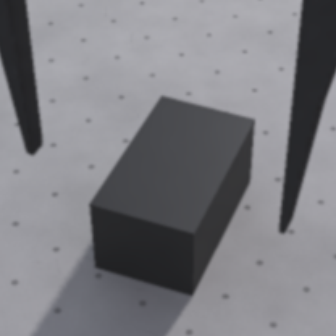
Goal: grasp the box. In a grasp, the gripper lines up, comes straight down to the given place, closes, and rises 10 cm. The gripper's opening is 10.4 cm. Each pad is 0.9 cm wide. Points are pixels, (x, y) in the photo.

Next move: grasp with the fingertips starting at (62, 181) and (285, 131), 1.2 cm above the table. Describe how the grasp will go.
It slips out as the fingers close.
